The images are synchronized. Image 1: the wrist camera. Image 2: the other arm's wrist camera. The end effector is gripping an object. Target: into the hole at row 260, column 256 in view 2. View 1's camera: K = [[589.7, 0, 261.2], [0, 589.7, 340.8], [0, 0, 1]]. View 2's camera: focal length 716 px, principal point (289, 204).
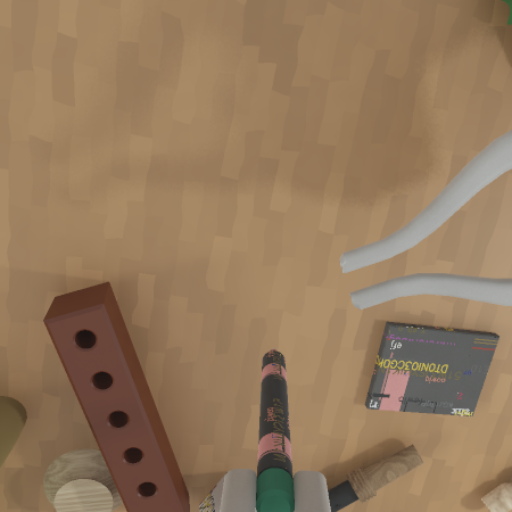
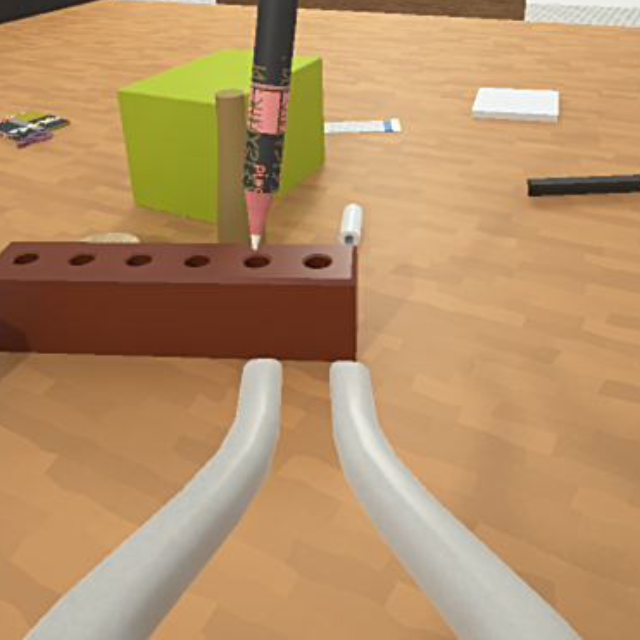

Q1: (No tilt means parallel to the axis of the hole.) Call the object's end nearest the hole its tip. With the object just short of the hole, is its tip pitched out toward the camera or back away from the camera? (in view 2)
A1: Out toward the camera
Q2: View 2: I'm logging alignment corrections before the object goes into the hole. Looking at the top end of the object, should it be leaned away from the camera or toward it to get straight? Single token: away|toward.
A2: toward
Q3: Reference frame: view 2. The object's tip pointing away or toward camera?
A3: toward
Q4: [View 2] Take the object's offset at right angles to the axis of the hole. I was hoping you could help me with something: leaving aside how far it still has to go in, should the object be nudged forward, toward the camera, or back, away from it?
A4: back
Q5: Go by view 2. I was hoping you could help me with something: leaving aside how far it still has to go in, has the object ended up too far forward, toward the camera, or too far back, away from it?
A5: forward
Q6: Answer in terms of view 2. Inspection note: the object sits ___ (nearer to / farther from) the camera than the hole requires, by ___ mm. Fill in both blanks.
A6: Nearer to, 79 mm
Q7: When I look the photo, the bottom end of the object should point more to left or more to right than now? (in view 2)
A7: right
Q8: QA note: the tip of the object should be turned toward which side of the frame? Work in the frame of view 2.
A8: Right
